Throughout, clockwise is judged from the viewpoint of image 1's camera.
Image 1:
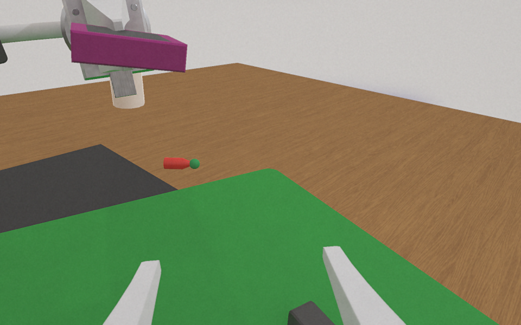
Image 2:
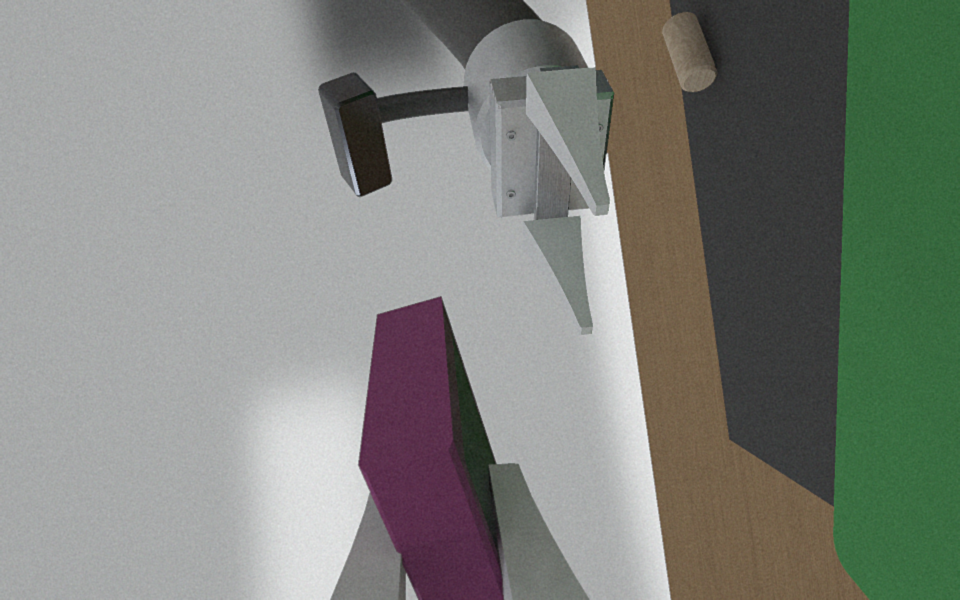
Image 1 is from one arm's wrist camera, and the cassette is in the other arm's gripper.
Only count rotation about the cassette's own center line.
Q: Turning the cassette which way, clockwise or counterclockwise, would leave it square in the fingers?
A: Counterclockwise

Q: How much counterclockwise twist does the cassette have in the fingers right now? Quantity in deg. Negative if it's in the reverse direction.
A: -13

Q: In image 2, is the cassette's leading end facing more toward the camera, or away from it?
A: Away
